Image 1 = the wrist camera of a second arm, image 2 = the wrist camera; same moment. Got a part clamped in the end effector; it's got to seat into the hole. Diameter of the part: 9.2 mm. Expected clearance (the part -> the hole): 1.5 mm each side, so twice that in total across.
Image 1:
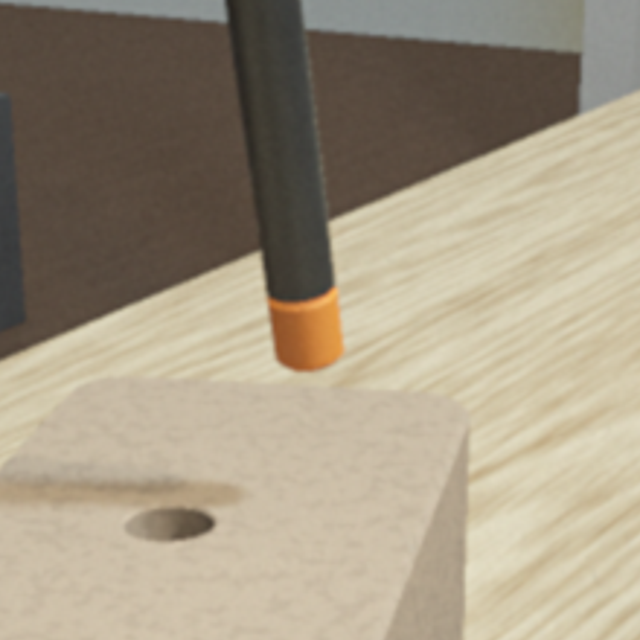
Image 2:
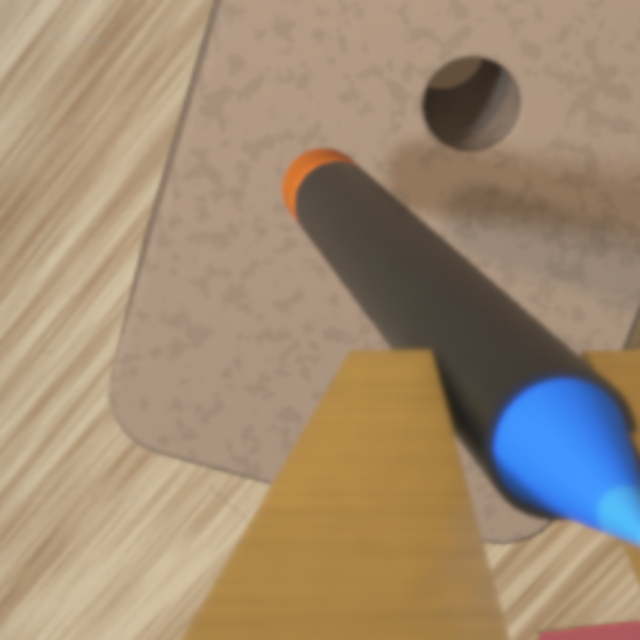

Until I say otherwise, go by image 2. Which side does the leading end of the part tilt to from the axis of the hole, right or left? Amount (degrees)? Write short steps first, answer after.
Leading end at (321, 186)
50 mm back along its center line: (416, 289)
If it were straight, that would be at (340, 362)
The difference has a component of 94.2 px right
At about 12.25 px/mm, that's 94.2 / 12.25 = 7.7 mm
Its rear end leans asin(7.7 / 50) = 9° that way, so its leading end points left
Answer: 9° left

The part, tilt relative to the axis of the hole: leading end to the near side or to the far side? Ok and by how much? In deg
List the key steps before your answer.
If it were straight, the part would be seen about 17° from end-on
It's seen about 13° from end-on
Its rear end leans 17 - 13 = 4° to the near side, so its leading end points to the far side
Answer: 4° to the far side
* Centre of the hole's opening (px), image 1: (169, 522)
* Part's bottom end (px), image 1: (310, 359)
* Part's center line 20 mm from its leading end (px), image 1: (291, 217)
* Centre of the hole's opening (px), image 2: (472, 105)
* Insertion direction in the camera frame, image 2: [0.00, -0.28, 0.96]
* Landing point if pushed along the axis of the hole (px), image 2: (316, 139)
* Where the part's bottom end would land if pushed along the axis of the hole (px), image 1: (311, 503)
